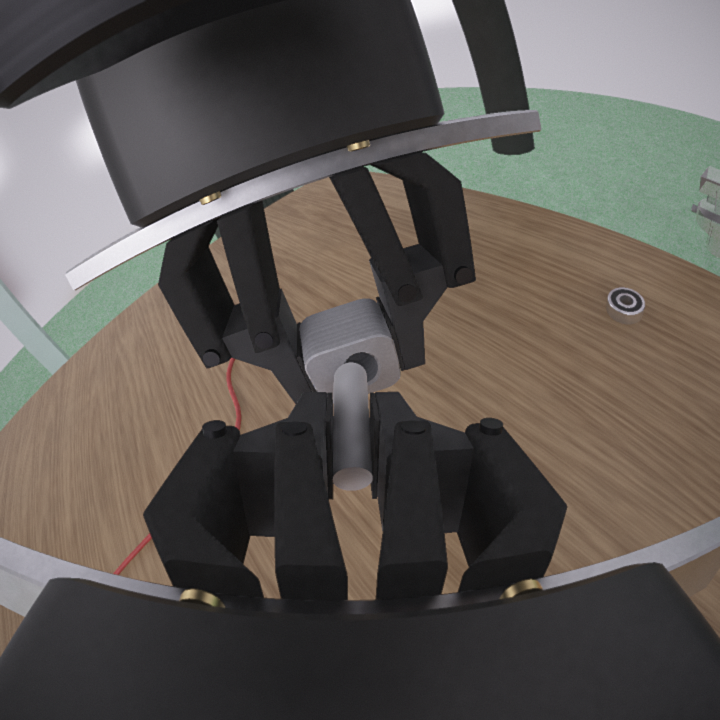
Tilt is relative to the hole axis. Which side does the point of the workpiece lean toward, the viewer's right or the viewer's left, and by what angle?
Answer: The viewer's right, 10°
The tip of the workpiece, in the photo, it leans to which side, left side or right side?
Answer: right
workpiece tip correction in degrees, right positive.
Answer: -10
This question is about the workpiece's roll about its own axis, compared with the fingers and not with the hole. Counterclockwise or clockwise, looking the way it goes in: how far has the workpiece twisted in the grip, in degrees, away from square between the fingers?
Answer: clockwise, 3 degrees
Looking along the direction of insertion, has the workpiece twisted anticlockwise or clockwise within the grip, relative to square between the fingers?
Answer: clockwise
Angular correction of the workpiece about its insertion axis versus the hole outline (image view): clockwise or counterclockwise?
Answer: counterclockwise
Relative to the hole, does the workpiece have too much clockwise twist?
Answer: Yes.
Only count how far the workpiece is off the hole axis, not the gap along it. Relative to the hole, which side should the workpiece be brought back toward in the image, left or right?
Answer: Right
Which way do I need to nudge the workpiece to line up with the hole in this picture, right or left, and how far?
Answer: Right, 3.7 mm
